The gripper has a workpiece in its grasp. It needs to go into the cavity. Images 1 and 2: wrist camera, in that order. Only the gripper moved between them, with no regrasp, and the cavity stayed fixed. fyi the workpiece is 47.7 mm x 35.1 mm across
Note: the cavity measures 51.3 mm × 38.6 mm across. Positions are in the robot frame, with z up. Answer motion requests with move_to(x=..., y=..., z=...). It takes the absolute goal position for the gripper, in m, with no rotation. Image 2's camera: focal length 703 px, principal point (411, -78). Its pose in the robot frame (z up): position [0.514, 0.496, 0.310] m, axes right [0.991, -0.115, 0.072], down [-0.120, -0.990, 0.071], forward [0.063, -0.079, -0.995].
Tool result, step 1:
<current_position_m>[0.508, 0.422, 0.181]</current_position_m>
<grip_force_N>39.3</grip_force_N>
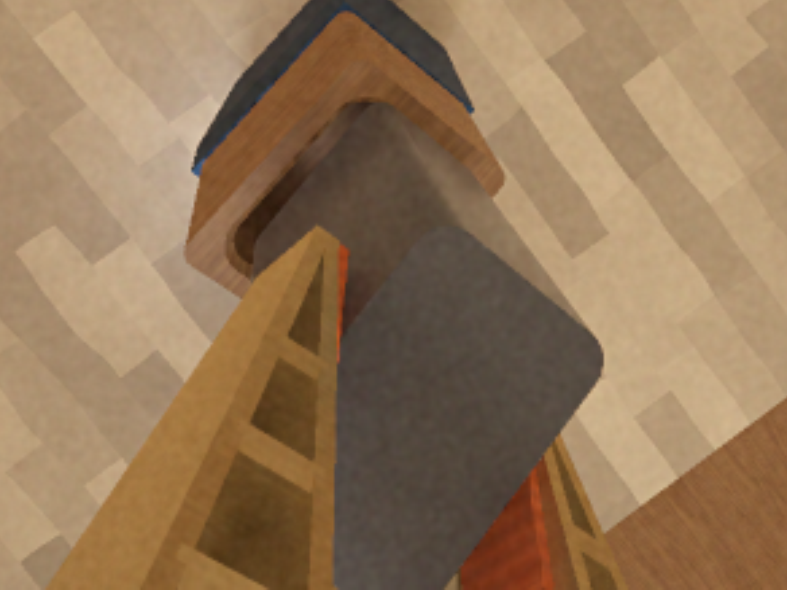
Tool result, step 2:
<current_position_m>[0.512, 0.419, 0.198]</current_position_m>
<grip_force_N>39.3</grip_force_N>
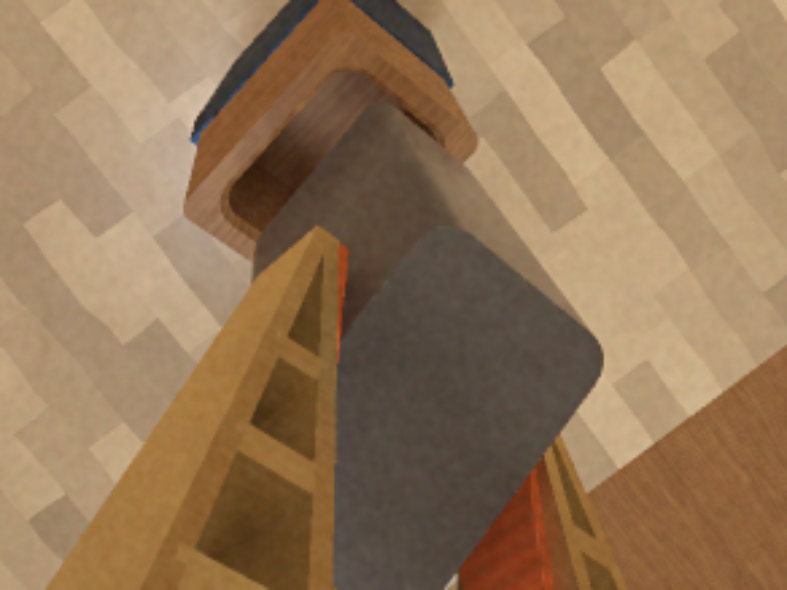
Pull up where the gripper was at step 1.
[0.508, 0.422, 0.181]
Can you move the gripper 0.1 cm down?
move_to(x=0.512, y=0.419, z=0.197)
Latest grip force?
39.3 N
